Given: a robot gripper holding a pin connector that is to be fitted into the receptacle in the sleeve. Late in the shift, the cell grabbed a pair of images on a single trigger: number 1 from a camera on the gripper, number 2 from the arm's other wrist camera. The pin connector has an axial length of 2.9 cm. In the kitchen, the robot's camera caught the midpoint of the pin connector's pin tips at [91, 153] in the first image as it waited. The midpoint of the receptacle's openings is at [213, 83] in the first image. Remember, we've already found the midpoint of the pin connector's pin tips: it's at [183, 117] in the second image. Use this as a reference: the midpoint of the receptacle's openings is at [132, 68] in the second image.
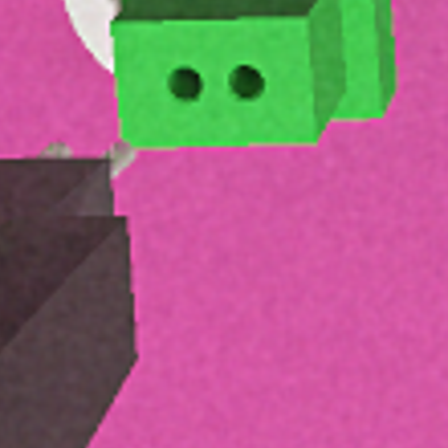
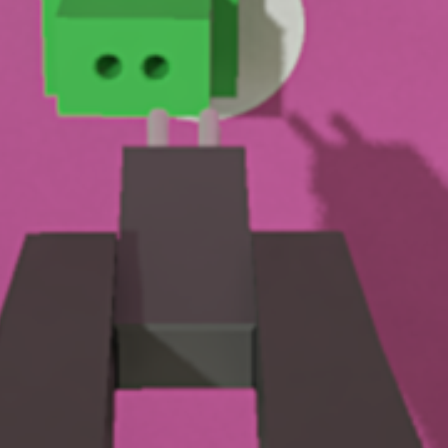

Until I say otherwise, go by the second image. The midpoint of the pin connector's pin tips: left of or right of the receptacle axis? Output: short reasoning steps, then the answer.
Tip at [183, 117], receptacle at [132, 68]
Gap along the axis ≈ 9.8 mm
Pushed straight in, it lands at [189, 66]
Its miss has a component of 56.1 px right
Scale that way ≈ 13.56 px/mm
Offset = 56.1 / 13.56 = 4.1 mm
Answer: Right
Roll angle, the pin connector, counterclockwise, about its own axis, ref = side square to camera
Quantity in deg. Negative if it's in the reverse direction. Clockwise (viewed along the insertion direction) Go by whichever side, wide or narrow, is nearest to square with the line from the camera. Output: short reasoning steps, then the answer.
Across its tip, its midline runs from [149, 117] to [218, 117]
Square to the camera, that would run from [149, 117] to [218, 117]
So it's rolled about 0°
Answer: 0
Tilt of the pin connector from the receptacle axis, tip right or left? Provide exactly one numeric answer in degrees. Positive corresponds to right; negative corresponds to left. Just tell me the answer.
-3
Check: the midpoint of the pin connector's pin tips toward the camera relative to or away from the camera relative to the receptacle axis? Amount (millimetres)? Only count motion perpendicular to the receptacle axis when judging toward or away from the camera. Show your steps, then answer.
The second image: tip at [183, 117], receptacle at [132, 68]
The first image: tip at [91, 153], receptacle at [213, 83]
Let g be the gap along the axis, d the offset away from the second image's camera, and s the offset to the right in the second image
s ≈ 4.1 mm
In the second image it looks 2.7 mm out along the axis: 0.36 g + 0.93 d - 0.04 s = 2.7
In the first image it looks 6.5 mm out along the axis: 0.42 g - 0.8 d + 0.44 s = 6.5
Solving: g = 9.8 mm, d = -0.7 mm
Answer: Toward, 0.7 mm
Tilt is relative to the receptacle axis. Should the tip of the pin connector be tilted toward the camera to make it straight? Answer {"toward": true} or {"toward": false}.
{"toward": false}
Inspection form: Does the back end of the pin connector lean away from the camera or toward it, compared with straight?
The back end leans 5° away from the camera.
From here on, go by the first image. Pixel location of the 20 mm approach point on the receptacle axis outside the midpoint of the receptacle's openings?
[115, 224]
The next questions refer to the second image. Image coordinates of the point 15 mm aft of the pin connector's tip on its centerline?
[184, 229]
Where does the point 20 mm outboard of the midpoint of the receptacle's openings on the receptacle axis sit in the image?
[112, 179]
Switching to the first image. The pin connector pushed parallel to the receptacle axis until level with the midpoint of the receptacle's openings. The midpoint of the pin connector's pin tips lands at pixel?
[140, 88]
